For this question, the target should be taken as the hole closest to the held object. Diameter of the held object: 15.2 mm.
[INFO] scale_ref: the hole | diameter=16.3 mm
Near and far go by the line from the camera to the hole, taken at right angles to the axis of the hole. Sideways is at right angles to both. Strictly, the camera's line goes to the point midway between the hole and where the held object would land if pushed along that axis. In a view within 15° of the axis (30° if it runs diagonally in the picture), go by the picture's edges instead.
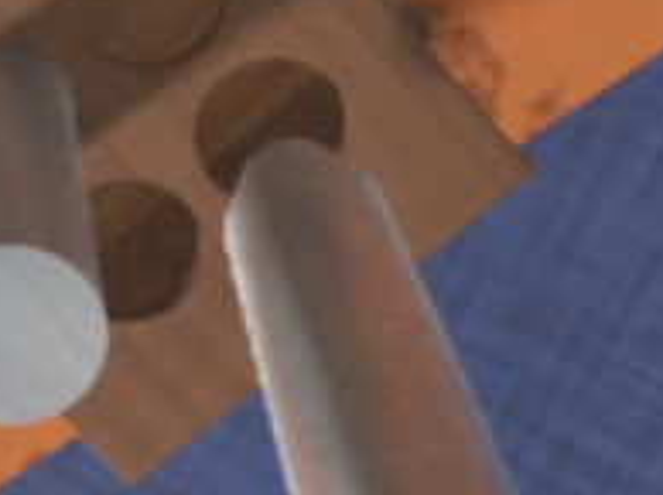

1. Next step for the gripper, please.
Swing the held object's tail end 2° right and 4° towards the camera, pivoting on its leading end. Shift the held object 0.8 mm towards the camera. Then slide it straight in.
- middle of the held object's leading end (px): (291, 183)
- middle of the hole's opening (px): (272, 133)
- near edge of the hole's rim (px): (242, 65)
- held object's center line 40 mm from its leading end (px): (375, 423)
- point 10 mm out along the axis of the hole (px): (288, 169)
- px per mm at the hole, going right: 9.8
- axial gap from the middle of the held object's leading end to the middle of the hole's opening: 11.5 mm
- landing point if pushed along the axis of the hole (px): (272, 140)
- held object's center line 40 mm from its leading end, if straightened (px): (380, 385)
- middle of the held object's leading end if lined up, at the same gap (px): (291, 175)
